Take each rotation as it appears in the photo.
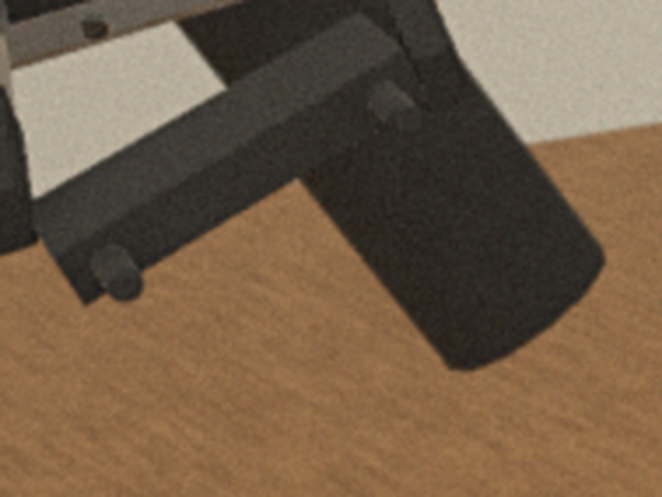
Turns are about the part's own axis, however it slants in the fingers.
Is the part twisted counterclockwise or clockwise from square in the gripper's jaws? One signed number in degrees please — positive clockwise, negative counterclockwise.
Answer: -10
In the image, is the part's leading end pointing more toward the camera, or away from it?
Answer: toward
